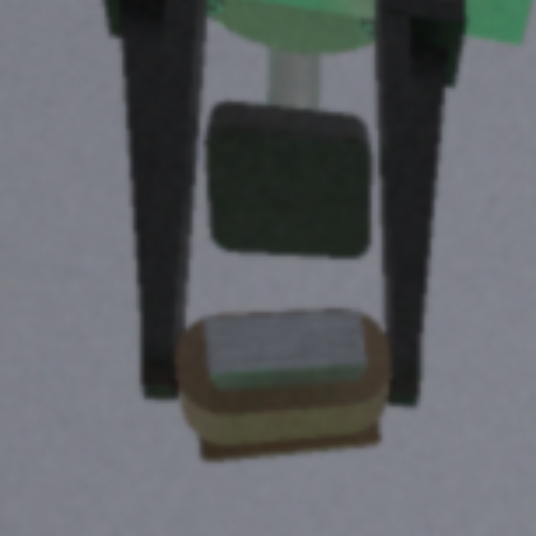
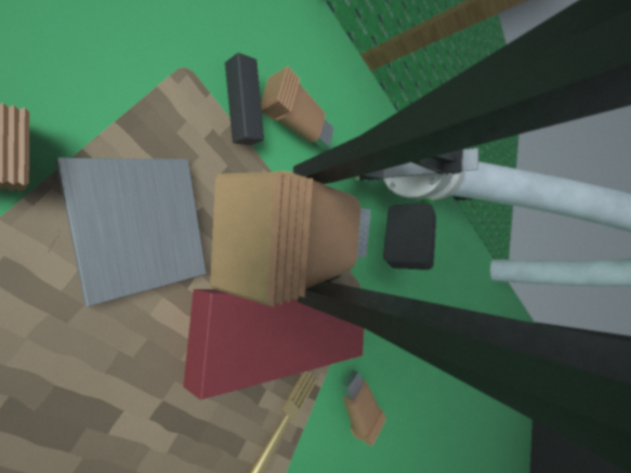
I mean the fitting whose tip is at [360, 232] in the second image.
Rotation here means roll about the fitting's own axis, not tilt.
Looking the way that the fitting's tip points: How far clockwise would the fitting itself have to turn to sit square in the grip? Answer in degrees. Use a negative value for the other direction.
-7
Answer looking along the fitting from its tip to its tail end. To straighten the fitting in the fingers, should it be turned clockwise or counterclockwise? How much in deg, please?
clockwise, 7°
